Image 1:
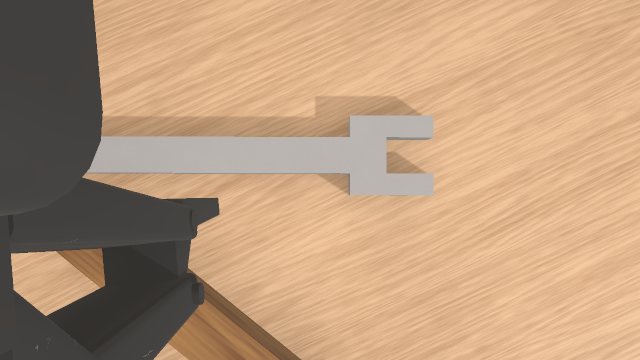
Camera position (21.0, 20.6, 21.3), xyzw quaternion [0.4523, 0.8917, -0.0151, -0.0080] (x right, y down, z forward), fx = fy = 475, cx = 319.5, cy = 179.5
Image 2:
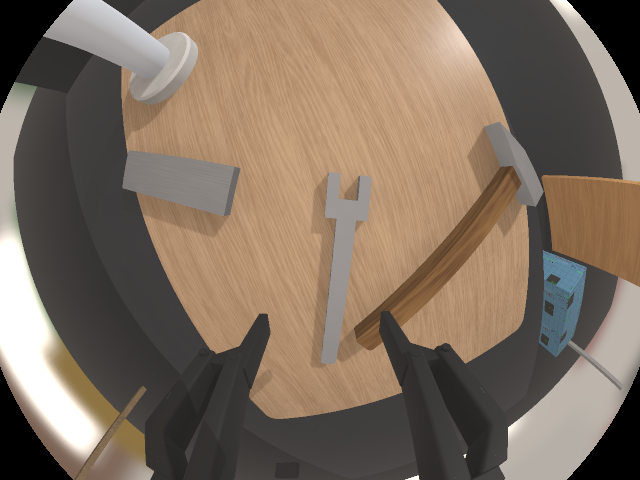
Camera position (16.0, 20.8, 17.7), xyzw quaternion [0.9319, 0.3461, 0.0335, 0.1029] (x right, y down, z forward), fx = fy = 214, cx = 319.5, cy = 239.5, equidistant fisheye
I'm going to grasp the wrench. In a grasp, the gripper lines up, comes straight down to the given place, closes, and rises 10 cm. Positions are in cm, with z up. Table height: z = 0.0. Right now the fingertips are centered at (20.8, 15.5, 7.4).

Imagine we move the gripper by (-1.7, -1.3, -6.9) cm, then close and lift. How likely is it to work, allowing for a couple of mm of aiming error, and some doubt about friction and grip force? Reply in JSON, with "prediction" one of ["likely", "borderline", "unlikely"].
{"prediction": "unlikely"}

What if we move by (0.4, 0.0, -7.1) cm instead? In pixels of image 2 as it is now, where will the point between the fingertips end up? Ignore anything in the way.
(327, 281)

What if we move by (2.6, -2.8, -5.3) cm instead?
(324, 325)

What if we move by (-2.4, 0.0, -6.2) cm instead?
(301, 264)
